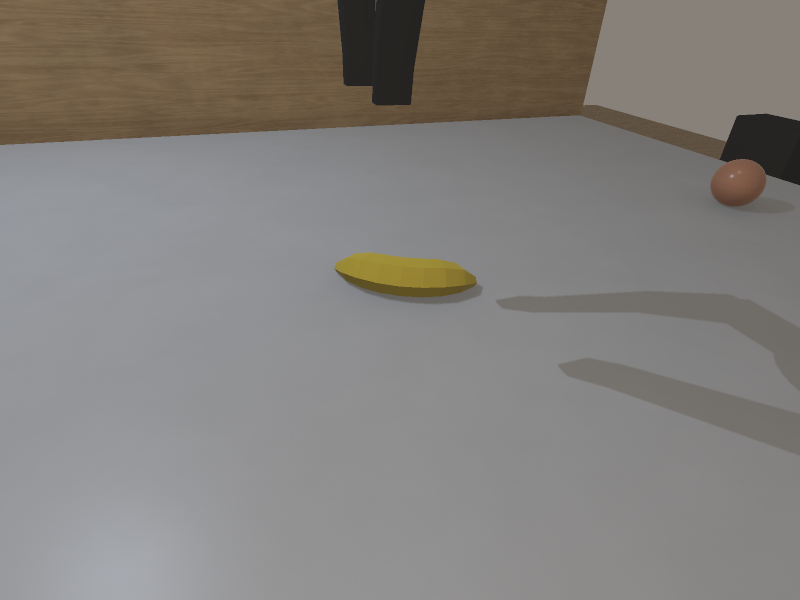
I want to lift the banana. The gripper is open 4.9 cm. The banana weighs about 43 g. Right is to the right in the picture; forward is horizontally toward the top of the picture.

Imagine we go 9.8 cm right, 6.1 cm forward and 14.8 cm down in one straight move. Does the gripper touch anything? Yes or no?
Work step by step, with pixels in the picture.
Path of the gripper's tip: (374, 93) to (491, 274)
Height above the table: 14.1 cm to -0.7 cm
After 18.0 cm, a finger hits the table at (499, 291).
Answer: Yes
